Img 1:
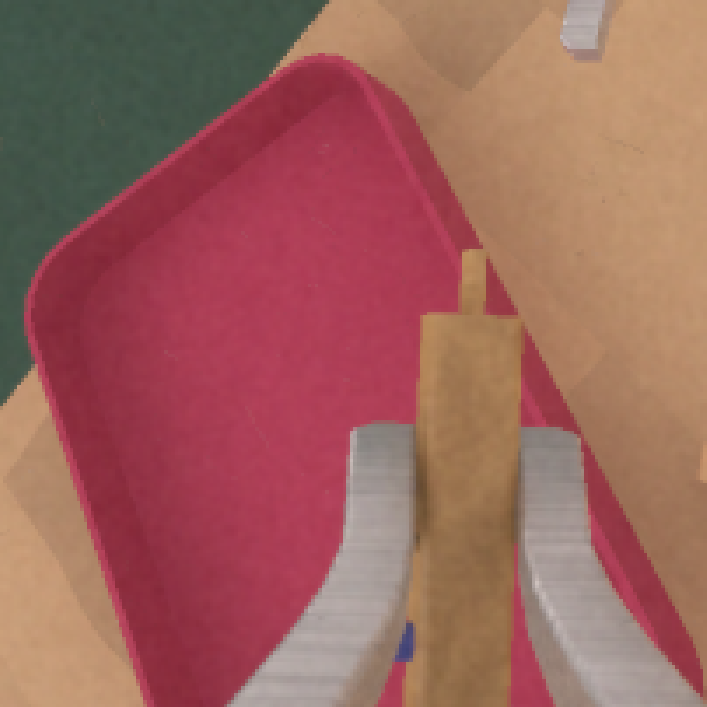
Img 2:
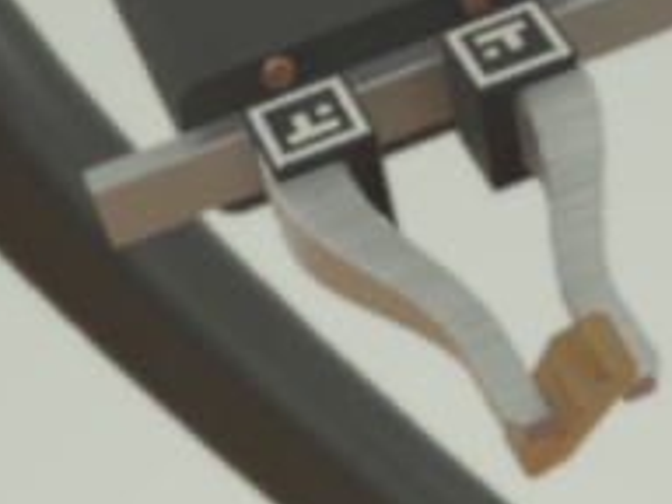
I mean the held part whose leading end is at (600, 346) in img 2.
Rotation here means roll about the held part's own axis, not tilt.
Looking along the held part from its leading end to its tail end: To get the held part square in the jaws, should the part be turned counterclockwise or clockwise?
clockwise
